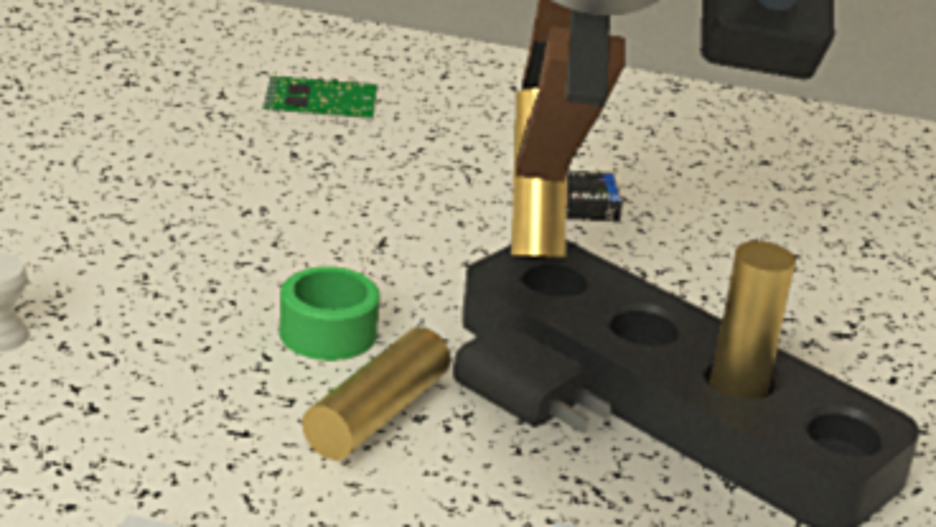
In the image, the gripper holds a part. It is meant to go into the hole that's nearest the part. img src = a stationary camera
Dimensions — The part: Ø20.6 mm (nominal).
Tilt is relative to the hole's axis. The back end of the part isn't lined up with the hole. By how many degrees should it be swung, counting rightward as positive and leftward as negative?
+6°
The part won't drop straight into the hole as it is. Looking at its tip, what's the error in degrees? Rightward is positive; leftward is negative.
+6°
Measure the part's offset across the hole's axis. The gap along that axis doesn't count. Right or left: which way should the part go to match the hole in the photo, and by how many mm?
Right, 7.6 mm
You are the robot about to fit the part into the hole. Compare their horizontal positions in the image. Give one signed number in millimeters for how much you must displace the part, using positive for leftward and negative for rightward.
-7.6 mm
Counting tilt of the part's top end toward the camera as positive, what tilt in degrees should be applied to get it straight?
32°
